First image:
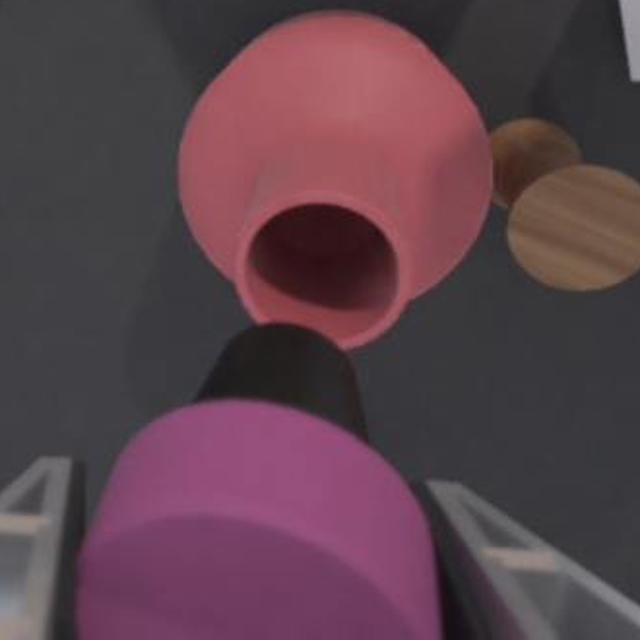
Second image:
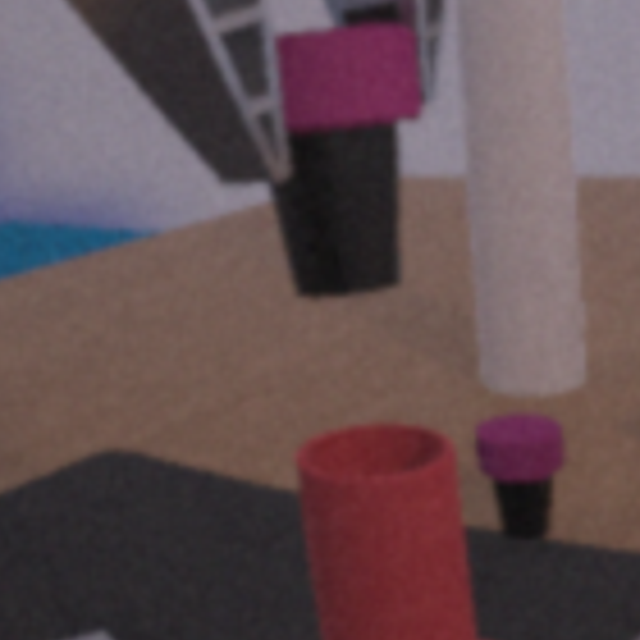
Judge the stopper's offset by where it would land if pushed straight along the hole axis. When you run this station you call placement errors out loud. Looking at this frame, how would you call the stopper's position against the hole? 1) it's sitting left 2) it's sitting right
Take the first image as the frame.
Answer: 1

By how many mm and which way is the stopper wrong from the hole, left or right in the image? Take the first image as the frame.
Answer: 3 mm left

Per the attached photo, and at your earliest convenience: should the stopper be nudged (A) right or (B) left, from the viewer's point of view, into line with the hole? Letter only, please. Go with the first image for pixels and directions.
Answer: A

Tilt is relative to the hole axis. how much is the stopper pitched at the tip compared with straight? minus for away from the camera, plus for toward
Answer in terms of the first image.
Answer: +6°

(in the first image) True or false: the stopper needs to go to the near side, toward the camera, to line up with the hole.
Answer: True
